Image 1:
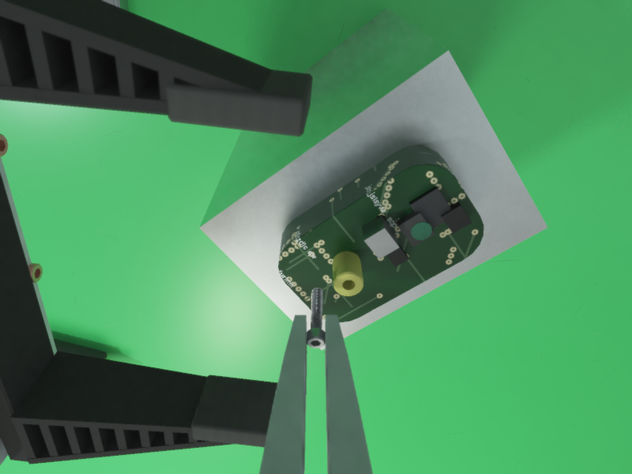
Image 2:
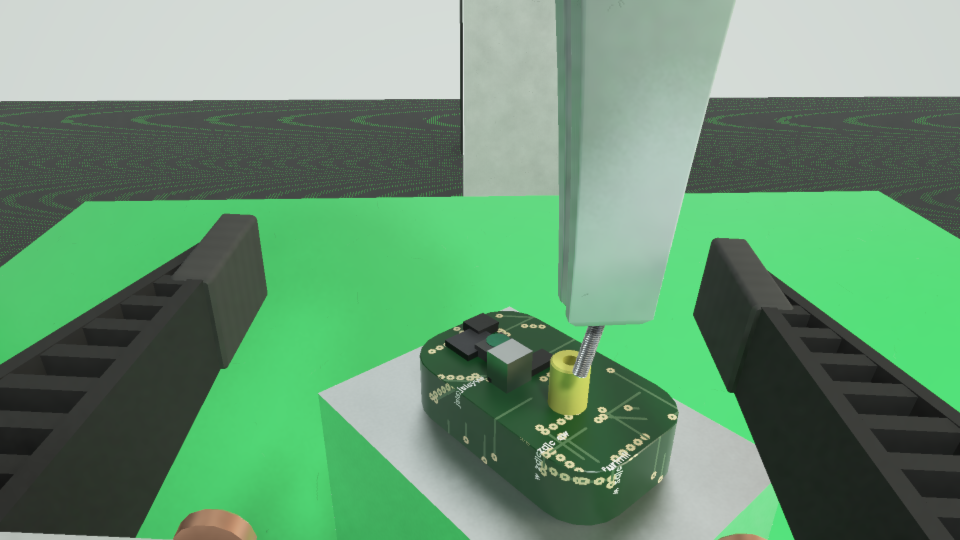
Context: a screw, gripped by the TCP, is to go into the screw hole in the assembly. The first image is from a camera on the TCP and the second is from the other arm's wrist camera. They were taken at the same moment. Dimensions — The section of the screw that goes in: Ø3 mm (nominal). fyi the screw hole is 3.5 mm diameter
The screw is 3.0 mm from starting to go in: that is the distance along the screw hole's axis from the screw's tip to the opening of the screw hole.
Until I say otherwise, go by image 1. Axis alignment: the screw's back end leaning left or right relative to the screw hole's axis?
left

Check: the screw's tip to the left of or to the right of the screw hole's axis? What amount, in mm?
left, 8.6 mm

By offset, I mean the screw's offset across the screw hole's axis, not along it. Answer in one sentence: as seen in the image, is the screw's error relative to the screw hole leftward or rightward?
Its error is leftward.

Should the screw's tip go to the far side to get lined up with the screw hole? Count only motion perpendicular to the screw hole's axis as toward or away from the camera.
yes

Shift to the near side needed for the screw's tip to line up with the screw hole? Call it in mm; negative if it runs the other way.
-0.8

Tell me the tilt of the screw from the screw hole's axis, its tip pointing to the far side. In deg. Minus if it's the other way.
-11

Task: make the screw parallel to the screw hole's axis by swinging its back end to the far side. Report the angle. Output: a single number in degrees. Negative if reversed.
-11
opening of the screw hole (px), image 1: (348, 285)
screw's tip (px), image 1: (317, 290)
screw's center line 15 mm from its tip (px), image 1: (315, 337)
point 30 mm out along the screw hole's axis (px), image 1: (356, 366)
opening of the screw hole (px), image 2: (570, 360)
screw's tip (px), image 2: (579, 373)
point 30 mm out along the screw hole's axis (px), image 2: (582, 225)
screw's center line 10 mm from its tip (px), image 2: (594, 330)
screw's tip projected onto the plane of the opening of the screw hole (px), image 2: (578, 386)
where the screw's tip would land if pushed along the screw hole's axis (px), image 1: (317, 284)
